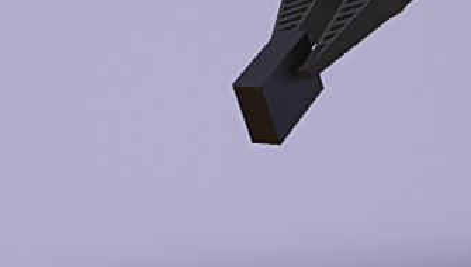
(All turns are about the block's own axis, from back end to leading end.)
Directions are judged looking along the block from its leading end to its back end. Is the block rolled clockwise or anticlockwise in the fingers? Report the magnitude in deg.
17° clockwise

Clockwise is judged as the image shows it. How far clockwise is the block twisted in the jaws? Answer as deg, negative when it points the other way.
17
